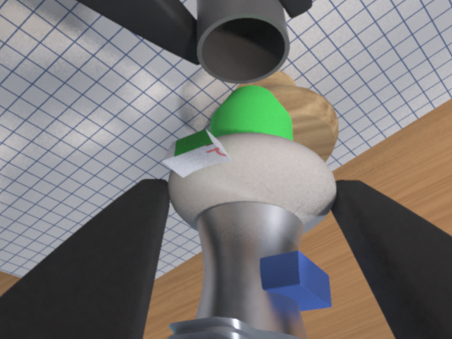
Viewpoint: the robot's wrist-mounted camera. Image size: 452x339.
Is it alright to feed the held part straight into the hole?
No. Tilt the held part's rear end 5° right, pivoting on its leading end. Shift the held part 0.9 mm left and 11.3 mm to the near side. Then guide it straight in.
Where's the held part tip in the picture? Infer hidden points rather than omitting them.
(251, 101)
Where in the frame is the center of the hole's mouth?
(243, 51)
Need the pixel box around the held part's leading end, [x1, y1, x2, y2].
[227, 85, 274, 116]
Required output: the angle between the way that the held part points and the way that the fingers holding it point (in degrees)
34°
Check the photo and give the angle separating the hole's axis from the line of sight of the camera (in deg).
43°
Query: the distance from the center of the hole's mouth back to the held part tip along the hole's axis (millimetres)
8.8 mm
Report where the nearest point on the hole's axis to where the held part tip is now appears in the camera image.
(245, 74)
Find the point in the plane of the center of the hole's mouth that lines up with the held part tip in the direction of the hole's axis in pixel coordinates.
(248, 79)
